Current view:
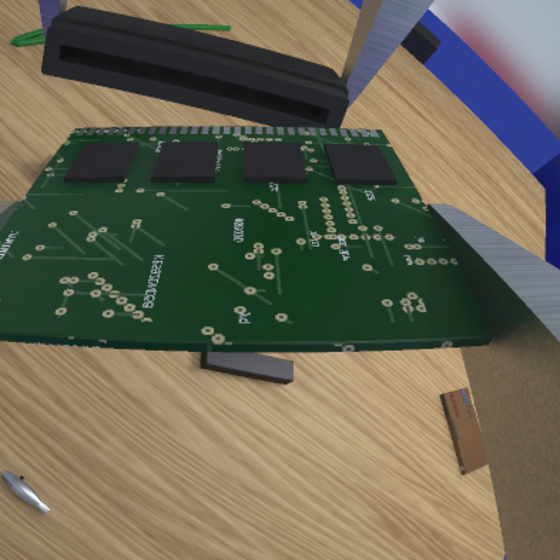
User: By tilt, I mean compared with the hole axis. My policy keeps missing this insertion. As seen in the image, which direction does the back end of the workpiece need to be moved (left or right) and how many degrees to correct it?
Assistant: Right, 2 degrees

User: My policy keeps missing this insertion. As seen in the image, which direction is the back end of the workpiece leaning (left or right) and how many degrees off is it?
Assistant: Left, 2 degrees

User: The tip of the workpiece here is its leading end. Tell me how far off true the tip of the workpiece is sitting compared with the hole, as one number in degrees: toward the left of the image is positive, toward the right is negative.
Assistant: -2°

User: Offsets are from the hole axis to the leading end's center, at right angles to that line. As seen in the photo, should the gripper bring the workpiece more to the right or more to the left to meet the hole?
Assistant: It should bring it more to the left.

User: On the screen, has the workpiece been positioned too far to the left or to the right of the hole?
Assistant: It has been positioned too far to the right.

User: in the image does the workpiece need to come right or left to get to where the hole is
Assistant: left

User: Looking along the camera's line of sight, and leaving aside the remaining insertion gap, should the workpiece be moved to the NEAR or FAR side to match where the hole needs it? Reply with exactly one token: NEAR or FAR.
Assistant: NEAR

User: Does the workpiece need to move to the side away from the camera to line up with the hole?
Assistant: No

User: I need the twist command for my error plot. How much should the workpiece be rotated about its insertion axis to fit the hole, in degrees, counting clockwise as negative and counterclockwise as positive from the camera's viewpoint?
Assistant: -15°
